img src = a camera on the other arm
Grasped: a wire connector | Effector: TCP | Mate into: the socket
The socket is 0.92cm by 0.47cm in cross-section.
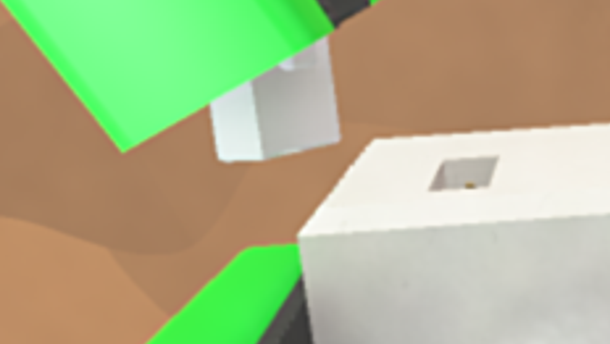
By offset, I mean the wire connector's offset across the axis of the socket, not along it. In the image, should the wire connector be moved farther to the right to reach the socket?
Yes
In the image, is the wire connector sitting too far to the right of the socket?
No
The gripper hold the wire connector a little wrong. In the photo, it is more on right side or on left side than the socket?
Left side
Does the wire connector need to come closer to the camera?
Yes.
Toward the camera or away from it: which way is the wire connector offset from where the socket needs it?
Away
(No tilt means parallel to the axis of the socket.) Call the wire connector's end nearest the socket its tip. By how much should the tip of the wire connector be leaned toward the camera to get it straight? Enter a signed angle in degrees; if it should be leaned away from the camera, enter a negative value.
-7°
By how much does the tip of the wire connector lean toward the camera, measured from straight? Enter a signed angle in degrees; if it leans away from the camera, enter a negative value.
7°
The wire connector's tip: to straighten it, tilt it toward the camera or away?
Away, by 7°.
